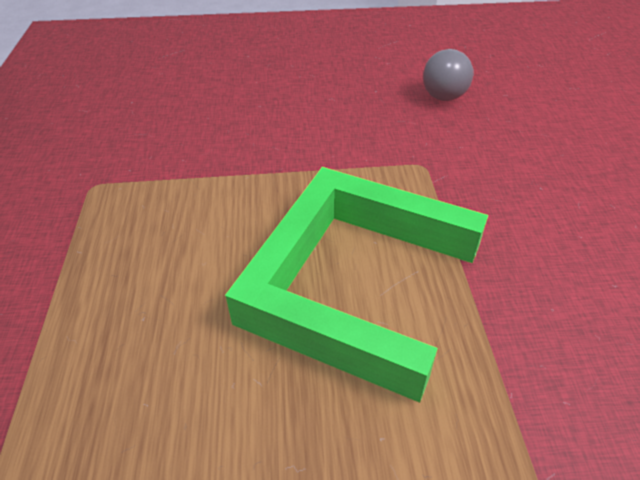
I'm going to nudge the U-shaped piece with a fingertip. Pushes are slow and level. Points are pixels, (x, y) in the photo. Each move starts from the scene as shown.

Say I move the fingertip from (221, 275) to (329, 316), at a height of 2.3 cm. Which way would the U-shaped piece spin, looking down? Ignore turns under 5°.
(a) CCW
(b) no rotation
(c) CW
a

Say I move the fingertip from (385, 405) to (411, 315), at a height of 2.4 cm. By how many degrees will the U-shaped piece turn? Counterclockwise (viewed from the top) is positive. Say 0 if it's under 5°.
17

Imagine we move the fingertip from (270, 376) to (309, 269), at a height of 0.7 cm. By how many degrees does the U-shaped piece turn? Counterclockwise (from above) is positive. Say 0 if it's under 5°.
-15

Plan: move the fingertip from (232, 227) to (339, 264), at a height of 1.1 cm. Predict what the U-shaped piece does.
It slides along with almost no turn.

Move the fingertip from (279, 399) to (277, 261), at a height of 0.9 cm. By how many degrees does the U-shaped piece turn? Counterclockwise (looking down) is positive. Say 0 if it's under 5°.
-26

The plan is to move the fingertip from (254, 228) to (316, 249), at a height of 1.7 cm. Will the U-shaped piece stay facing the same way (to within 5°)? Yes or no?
Yes

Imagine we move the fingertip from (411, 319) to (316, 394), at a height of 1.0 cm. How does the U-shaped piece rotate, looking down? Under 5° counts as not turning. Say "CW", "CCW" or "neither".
CW

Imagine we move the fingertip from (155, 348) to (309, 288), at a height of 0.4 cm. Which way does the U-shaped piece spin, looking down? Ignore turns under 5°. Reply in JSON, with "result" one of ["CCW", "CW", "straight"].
{"result": "straight"}

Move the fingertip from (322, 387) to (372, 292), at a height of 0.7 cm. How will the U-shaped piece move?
It slides, and turns counterclockwise by about 20° (seen from above).

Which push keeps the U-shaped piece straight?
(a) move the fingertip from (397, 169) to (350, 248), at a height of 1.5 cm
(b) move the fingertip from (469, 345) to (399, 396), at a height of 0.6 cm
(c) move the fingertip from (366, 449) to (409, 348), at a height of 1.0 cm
(a)
